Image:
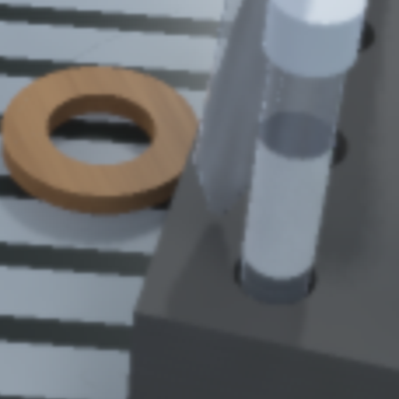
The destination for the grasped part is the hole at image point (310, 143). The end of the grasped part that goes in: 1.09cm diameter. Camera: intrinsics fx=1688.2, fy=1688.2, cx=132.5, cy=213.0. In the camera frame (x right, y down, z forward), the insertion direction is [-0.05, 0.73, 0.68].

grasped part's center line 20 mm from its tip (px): (238, 112)
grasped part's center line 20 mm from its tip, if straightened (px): (229, 114)
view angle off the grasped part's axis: 50°
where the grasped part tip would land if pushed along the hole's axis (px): (217, 217)
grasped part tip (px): (217, 209)
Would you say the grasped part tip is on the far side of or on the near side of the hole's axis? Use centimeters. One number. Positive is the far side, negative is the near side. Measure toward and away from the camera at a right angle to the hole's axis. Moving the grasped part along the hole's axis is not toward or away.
-2.17
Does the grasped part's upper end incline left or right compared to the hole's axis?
right
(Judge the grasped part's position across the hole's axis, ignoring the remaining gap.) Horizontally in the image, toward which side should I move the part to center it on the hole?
The right.
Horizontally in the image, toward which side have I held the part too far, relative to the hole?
The left.
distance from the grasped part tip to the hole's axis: 2.56 cm
